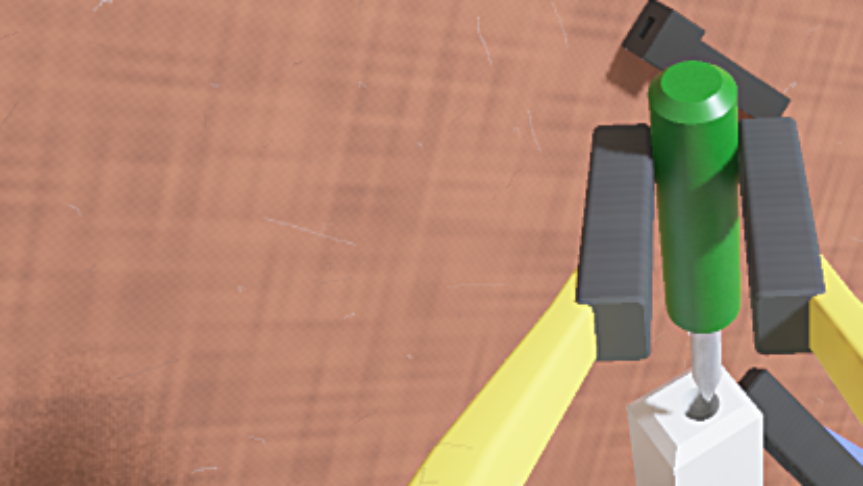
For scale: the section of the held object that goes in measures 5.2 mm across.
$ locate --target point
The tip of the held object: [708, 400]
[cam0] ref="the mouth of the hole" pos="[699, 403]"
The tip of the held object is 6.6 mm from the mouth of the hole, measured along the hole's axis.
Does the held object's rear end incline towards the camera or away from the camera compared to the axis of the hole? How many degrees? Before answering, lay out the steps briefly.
If it were straight, the held object would be seen about 33° from end-on
It's seen about 33° from end-on
Its rear end leans 33 - 33 = 0°
=> 0°
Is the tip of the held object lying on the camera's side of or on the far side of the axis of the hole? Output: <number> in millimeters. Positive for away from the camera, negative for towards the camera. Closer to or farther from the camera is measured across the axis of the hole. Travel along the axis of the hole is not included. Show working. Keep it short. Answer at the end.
Leading end at [708, 400], hole at [699, 403]
Gap along the axis ≈ 6.6 mm
Pushed straight in, it lands at [709, 420]
Its miss has a component of 17.6 px towards the camera
Scale that way ≈ 4.76 px/mm
Offset = 17.6 / 4.76 = 3.7 mm
=> -3.7
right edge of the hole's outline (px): [719, 402]
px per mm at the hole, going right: 5.4
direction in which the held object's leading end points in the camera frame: [0.05, 0.74, 0.67]
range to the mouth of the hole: 23.9 cm
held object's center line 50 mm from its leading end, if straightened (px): [699, 212]
